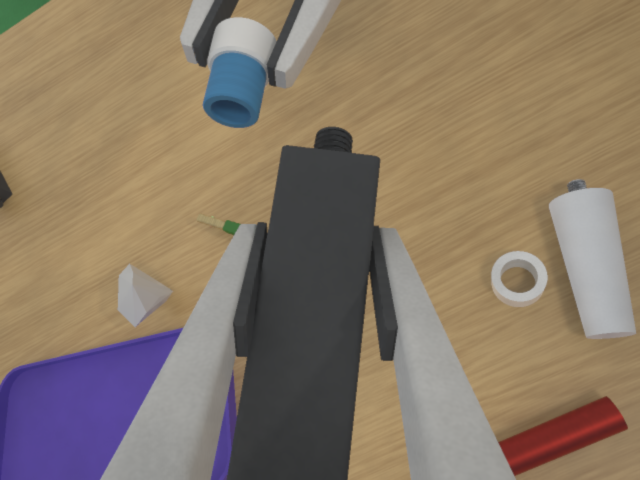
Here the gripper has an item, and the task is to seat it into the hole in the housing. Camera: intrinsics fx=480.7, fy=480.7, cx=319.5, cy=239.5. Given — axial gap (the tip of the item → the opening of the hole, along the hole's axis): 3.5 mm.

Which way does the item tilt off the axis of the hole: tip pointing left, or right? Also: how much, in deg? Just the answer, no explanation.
1° right
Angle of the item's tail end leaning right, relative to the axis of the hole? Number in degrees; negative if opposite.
-1
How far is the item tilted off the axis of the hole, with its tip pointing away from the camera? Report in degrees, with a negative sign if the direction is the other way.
4
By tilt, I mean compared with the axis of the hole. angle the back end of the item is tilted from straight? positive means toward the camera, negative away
+4°
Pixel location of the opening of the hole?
x=230, y=112
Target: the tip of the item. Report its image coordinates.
x=334, y=137
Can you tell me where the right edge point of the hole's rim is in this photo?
x=250, y=116
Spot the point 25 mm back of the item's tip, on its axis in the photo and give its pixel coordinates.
x=322, y=223
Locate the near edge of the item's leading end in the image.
x=338, y=126
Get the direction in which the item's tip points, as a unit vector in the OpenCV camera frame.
[0.12, -0.90, 0.42]
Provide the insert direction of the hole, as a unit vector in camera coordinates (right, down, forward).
[0.12, -0.93, 0.35]
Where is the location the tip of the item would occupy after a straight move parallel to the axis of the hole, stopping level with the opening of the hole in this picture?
x=335, y=126
